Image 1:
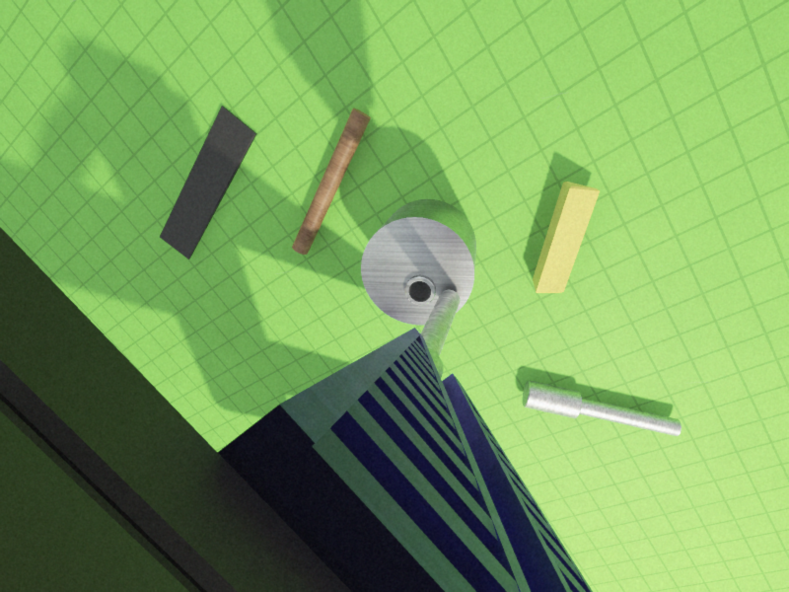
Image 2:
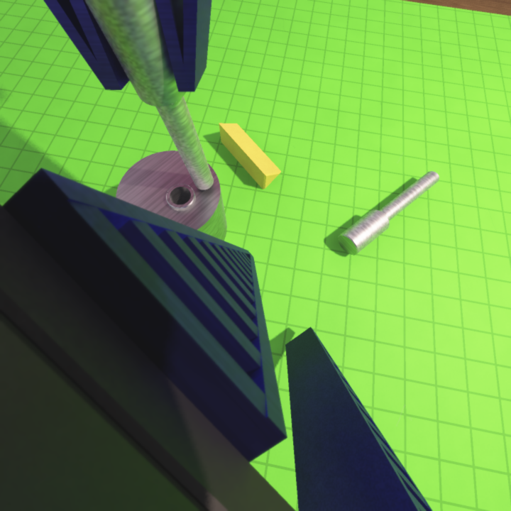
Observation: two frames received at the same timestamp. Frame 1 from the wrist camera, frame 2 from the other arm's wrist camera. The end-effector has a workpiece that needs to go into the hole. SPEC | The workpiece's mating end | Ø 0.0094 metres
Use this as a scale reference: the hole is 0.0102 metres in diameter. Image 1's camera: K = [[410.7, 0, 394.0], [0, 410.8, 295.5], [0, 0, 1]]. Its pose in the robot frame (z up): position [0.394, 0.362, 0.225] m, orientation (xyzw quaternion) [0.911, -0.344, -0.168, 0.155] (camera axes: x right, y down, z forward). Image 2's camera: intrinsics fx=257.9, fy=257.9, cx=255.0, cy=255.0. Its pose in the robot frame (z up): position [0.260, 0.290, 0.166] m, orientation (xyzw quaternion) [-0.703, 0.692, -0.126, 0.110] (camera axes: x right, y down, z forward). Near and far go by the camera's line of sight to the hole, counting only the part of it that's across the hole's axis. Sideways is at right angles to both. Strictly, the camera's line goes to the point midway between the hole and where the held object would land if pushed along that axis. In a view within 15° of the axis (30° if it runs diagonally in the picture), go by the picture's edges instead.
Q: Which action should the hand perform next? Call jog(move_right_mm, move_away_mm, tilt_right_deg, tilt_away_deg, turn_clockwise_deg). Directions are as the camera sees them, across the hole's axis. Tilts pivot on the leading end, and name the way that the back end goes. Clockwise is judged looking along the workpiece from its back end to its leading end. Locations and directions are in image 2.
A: jog(-13.2, -3.3, 5, 3, 0)
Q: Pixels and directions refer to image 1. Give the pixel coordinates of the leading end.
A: (449, 299)
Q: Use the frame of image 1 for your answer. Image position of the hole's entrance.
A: (419, 291)
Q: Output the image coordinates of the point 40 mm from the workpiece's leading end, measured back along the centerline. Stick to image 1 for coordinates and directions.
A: (429, 345)
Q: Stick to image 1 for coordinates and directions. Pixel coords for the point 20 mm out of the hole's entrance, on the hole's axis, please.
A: (412, 310)
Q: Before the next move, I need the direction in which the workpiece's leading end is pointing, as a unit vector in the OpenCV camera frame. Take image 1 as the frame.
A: [0.30, -0.40, 0.87]
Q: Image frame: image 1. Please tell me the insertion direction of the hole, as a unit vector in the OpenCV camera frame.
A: [0.20, -0.40, 0.90]
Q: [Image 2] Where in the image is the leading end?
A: (204, 181)
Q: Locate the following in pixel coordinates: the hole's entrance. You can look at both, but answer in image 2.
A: (180, 195)
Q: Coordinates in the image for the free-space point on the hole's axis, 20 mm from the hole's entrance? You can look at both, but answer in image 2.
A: (168, 168)
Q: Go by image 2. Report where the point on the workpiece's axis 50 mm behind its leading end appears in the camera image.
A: (166, 94)
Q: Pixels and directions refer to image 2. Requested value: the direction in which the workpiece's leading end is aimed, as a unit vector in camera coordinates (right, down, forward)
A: [0.03, 0.25, 0.97]
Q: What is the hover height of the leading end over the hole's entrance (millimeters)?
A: 1 mm
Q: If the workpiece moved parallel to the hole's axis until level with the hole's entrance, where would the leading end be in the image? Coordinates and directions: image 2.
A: (204, 182)
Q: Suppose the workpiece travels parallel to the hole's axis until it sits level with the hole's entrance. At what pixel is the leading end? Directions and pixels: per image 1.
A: (449, 298)
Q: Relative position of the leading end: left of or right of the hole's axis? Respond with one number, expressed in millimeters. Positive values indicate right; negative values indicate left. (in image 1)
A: 14
